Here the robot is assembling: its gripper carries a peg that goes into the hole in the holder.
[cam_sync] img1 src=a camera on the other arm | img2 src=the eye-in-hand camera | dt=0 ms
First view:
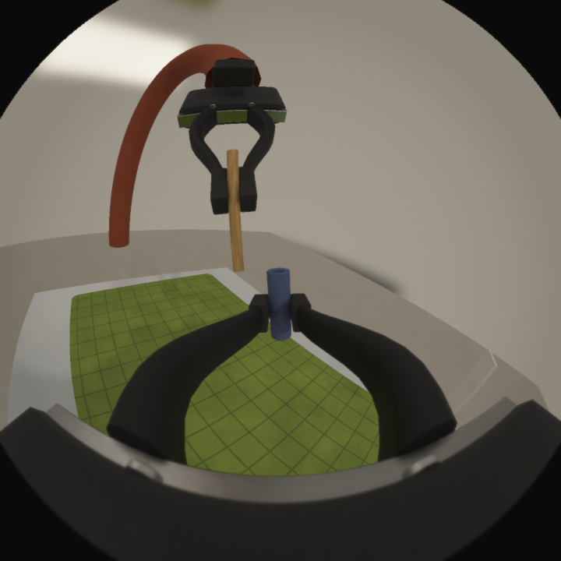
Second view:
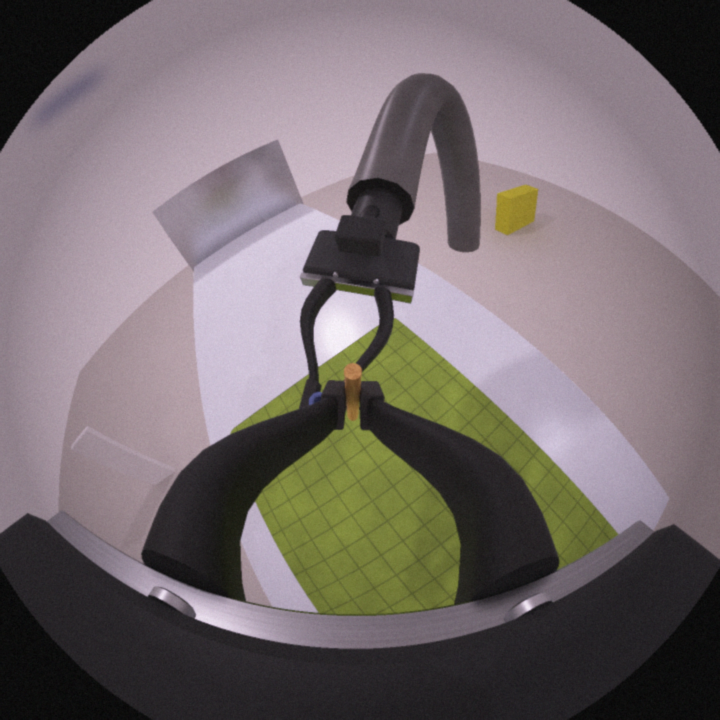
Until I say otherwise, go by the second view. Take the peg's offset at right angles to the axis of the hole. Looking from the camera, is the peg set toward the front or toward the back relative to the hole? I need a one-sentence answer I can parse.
It is set toward the front.
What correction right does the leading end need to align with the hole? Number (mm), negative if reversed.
-19.1
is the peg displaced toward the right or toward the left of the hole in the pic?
toward the right
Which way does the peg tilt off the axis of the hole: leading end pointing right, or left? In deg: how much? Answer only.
0 degrees
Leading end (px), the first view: (238, 270)
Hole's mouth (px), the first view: (278, 270)
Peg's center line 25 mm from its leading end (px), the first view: (235, 227)
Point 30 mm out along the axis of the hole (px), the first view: (275, 216)
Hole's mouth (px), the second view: (318, 401)
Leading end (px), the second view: (352, 415)
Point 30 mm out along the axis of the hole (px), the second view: (312, 385)
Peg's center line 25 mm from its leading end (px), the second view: (352, 404)
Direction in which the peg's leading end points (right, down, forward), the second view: [-0.03, 0.43, 0.90]
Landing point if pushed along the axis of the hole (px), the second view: (352, 415)
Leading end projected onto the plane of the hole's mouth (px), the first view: (238, 270)
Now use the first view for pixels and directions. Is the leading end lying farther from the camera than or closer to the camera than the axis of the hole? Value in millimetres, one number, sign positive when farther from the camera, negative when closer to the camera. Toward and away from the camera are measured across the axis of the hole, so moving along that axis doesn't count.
+6.5
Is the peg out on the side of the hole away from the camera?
Yes
